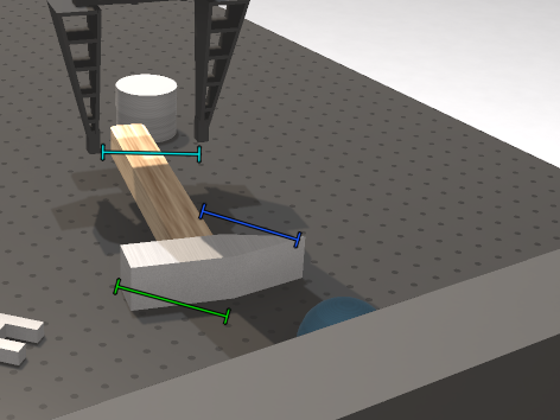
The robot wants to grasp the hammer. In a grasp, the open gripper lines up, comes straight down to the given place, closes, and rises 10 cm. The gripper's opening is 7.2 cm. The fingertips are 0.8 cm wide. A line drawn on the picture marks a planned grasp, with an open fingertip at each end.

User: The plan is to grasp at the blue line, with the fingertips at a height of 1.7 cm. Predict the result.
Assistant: A finger hits the hammer on the way in.
